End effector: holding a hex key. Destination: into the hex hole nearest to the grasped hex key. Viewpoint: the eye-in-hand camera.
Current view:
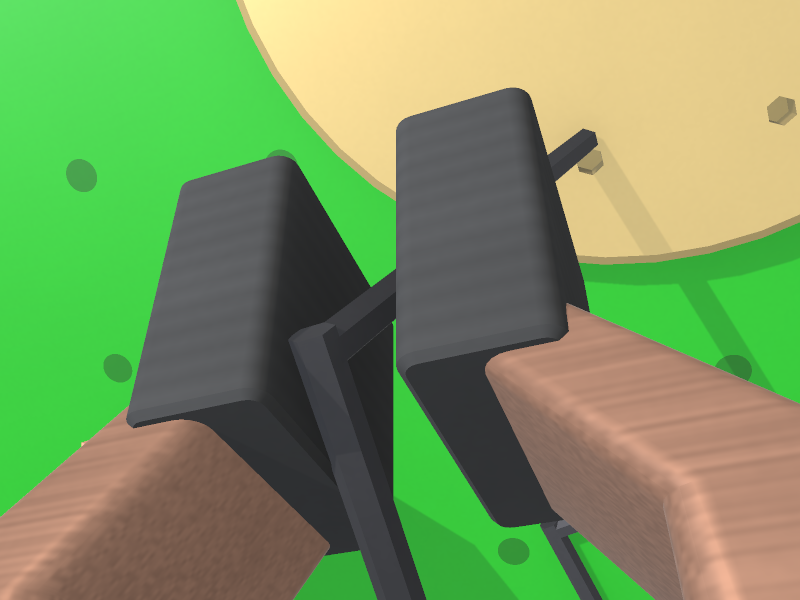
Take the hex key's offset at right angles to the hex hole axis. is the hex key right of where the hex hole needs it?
no
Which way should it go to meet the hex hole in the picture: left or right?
Right
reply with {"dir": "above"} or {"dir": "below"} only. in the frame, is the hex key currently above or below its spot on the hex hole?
{"dir": "above"}
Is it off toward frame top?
Yes
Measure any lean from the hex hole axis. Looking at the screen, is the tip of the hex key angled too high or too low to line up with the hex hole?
Too high
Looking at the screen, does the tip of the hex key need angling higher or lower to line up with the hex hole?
Lower
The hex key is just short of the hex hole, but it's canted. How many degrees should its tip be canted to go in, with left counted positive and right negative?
+16°
